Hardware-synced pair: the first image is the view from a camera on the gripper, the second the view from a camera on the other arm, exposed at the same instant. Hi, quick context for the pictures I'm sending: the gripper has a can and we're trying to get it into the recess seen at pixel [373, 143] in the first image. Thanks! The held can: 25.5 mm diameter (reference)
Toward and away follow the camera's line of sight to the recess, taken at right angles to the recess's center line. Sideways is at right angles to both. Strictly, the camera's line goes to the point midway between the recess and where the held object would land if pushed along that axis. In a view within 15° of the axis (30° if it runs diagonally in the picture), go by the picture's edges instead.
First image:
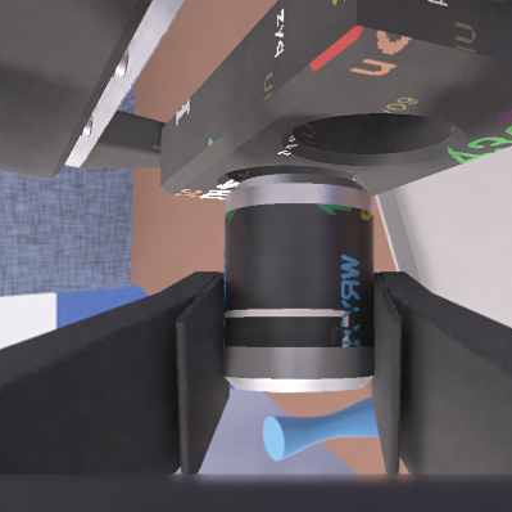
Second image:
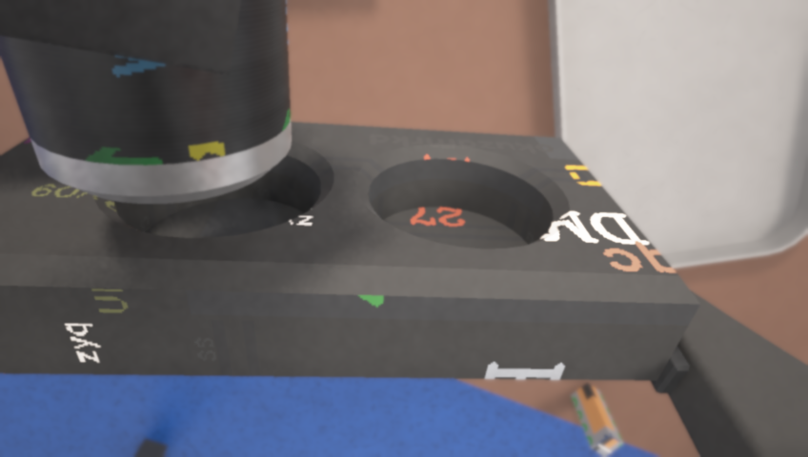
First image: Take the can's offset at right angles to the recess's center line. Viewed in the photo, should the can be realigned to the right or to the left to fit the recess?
Right

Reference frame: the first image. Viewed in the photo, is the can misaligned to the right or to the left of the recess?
Left

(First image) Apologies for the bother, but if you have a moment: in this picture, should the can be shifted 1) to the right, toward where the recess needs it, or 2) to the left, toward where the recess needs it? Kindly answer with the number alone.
1

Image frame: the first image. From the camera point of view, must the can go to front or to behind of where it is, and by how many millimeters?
To behind, 7 mm

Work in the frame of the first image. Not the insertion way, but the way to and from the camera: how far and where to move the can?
7 mm farther from the camera
